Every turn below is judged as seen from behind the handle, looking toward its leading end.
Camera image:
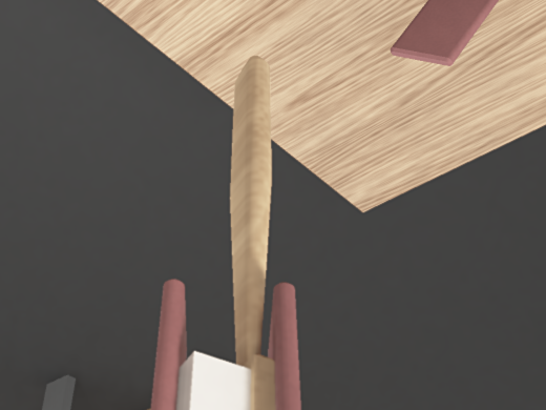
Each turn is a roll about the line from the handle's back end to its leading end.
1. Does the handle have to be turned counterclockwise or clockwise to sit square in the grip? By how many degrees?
Counterclockwise, 27°
